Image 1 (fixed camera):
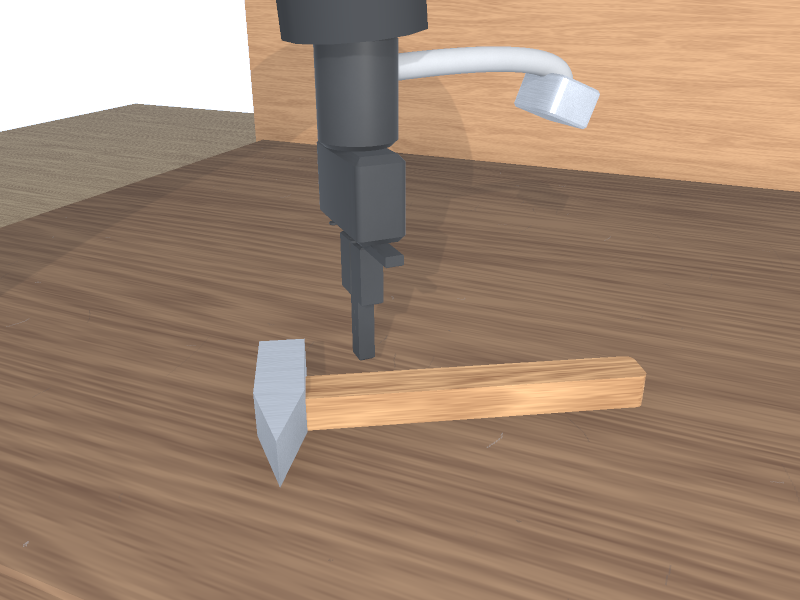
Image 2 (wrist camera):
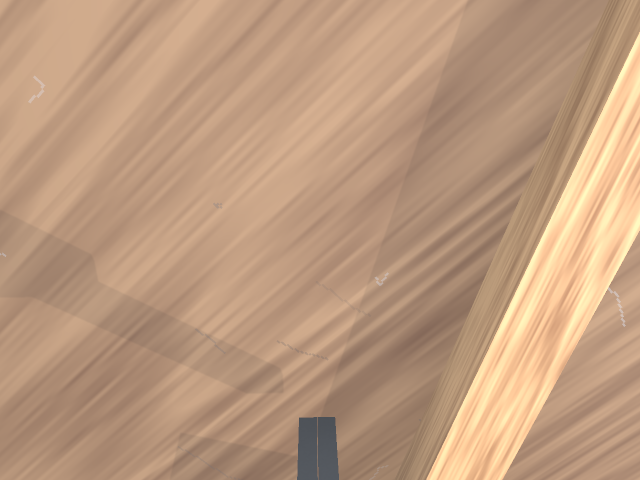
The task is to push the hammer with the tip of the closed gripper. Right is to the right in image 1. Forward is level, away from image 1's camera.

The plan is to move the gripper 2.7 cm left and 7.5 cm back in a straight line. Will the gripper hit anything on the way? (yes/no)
yes
